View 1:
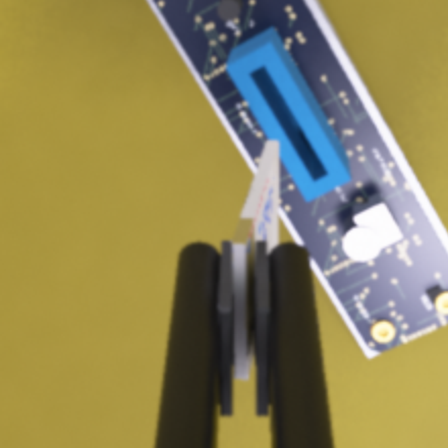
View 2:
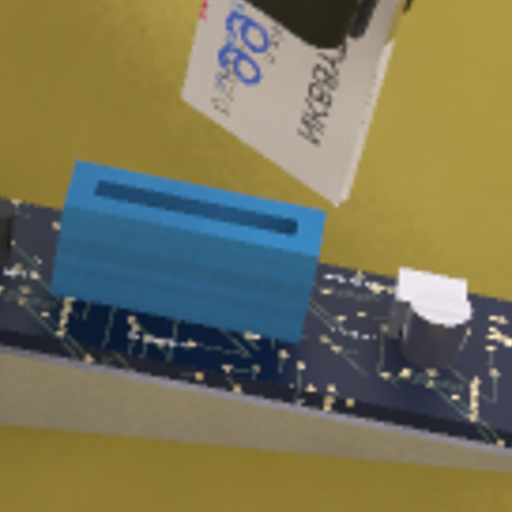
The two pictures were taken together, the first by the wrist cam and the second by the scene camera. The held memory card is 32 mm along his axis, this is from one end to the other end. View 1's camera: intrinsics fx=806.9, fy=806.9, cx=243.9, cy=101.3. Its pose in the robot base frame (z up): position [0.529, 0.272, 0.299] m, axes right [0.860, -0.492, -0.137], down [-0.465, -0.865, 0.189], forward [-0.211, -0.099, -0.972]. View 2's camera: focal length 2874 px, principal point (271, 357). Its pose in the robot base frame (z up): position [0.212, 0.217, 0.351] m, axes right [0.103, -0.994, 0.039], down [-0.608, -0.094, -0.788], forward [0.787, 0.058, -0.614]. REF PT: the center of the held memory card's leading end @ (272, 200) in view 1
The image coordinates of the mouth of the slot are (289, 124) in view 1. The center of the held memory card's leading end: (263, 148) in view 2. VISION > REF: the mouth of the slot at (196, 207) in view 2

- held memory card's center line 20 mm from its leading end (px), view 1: (254, 265)
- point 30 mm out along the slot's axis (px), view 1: (286, 187)
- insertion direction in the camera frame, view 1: [0.07, -0.30, 0.95]
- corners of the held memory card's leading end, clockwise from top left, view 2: (180, 99), (191, 91), (347, 199), (337, 207)
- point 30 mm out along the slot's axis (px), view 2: (236, 2)
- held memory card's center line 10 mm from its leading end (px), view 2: (279, 87)
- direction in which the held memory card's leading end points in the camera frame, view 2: [-0.19, 0.66, 0.72]
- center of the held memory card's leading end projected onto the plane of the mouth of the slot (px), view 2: (242, 250)
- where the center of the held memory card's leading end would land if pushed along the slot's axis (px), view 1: (275, 168)
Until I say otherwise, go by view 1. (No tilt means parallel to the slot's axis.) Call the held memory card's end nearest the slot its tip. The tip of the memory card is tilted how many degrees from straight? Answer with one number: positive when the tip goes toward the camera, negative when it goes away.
+6°
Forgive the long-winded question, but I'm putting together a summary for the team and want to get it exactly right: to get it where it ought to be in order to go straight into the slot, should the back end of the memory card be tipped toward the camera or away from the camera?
Toward
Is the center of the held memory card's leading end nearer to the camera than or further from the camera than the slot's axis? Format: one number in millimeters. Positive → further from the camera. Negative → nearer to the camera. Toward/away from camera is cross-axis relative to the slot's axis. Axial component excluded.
9.2
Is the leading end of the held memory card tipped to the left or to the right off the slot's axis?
right
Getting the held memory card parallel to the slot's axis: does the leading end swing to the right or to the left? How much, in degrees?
6° left
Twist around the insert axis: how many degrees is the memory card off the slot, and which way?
31°, clockwise
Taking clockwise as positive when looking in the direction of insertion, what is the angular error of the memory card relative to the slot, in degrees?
31°
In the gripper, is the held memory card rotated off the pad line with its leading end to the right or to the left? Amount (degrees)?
10° right
